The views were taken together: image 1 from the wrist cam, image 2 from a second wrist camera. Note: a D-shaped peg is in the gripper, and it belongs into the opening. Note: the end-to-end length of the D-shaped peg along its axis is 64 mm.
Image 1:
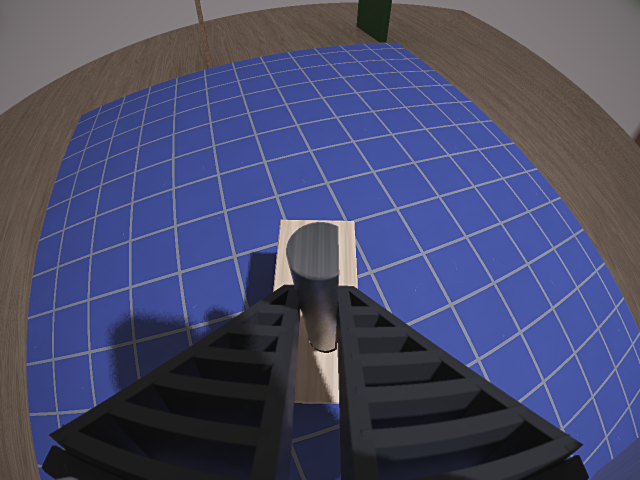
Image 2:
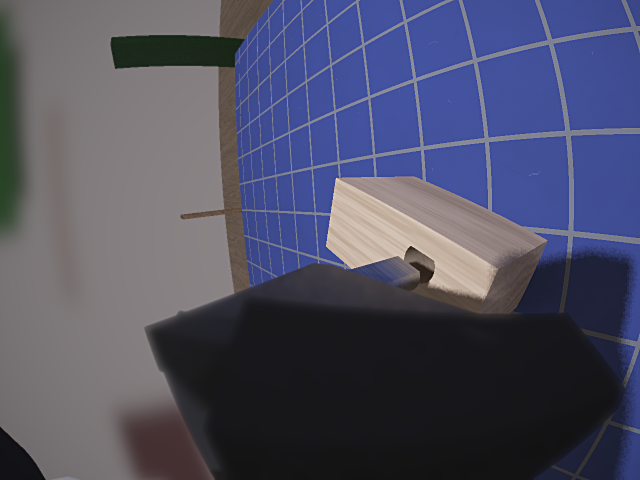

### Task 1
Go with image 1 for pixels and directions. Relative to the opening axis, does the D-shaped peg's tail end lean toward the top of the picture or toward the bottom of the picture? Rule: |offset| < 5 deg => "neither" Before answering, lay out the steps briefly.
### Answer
Tip at (325, 334)
50 mm back along its center line: (321, 279)
If it were straight, that would be at (331, 282)
The difference has a component of 3.6 px toward the top of the picture
At about 4.06 px/mm, that's 3.6 / 4.06 = 0.9 mm
Its tail end leans asin(0.9 / 50) = 1° that way, so its tip points toward the bottom of the picture
Answer: neither

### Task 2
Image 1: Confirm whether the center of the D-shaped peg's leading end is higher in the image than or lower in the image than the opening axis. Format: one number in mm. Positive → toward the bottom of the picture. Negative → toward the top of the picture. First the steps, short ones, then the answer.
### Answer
Tip at (325, 334), opening at (325, 335)
Gap along the axis ≈ 7.9 mm
Pushed straight in, it lands at (324, 339)
Its miss has a component of 3.7 px toward the bottom of the picture
Scale that way ≈ 2.37 px/mm
Offset = 3.7 / 2.37 = 1.6 mm
Answer: +1.6

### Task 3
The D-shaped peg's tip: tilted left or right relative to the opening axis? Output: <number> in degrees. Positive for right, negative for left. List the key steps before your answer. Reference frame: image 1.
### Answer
Tip at (325, 334)
50 mm back along its center line: (321, 279)
If it were straight, that would be at (331, 282)
The difference has a component of 9.6 px left
At about 4.45 px/mm, that's 9.6 / 4.45 = 2.2 mm
Its tail end leans asin(2.2 / 50) = 3° that way, so its tip points right
Answer: +3
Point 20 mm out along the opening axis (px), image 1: (327, 322)
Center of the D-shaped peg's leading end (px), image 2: (406, 272)
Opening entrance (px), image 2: (418, 263)
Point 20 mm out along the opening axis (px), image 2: (377, 276)
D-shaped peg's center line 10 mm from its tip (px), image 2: (384, 279)
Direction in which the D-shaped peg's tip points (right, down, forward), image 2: [0.86, -0.17, 0.48]
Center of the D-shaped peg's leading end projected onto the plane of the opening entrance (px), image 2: (421, 267)
